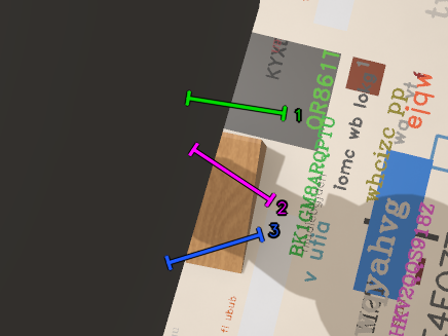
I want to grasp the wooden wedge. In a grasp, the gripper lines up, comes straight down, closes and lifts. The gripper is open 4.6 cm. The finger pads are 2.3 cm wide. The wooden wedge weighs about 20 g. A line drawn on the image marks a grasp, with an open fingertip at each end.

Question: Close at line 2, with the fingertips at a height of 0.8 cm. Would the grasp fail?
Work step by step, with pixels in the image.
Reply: Open fingertips: (193, 149) and (270, 200)
Way in: clear.
The fingers overlap it by 2.4 cm from their tips.
Width at the pads: 3.9 cm
Once gripped, the pads press on it head-on.
Weight: about 20 g
Center of mass: (226, 186), 0.8 cm horizontally from the middle of where it's gripped
The pads can hold that.
Answer: No.
